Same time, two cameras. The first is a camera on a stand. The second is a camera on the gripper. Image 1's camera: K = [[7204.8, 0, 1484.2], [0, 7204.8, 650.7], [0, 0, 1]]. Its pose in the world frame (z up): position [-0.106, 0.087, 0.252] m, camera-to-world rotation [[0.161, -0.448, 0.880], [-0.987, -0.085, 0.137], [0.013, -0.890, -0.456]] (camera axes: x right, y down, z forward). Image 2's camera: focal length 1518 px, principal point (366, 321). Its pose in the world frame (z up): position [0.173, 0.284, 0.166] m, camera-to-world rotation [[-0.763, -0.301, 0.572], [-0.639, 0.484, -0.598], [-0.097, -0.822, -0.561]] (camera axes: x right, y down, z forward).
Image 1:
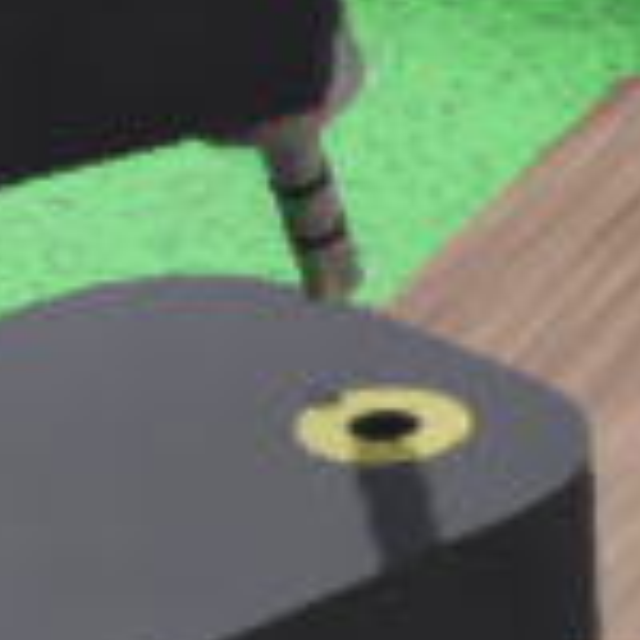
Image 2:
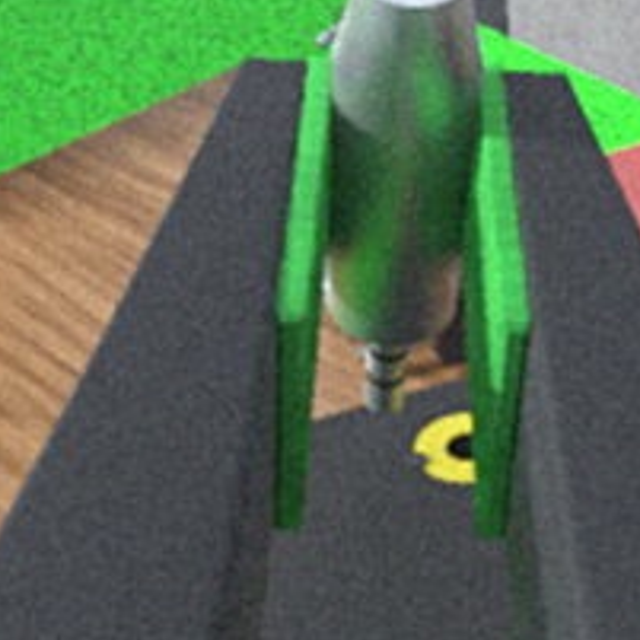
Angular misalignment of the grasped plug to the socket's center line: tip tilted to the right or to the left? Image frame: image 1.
right
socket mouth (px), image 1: (383, 426)
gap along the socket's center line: 5 mm

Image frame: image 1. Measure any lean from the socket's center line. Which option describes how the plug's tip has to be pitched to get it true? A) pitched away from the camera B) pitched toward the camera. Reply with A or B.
B

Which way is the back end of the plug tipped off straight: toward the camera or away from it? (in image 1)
The back end is tipped toward the camera.
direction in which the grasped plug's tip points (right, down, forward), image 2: [-0.03, 0.65, 0.76]
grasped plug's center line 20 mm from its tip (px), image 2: (394, 246)
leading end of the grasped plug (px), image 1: (337, 290)
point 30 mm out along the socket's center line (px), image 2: (445, 150)
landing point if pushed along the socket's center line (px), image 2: (389, 449)
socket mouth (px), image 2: (468, 447)

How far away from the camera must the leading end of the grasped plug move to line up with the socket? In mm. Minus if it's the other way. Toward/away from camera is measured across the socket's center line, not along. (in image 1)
-7
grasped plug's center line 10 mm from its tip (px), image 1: (290, 149)
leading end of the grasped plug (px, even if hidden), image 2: (384, 402)
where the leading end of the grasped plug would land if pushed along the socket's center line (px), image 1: (342, 376)

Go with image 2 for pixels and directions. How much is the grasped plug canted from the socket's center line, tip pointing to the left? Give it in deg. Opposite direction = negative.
7

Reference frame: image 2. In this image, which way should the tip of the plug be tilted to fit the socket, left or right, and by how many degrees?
Right, 7 degrees
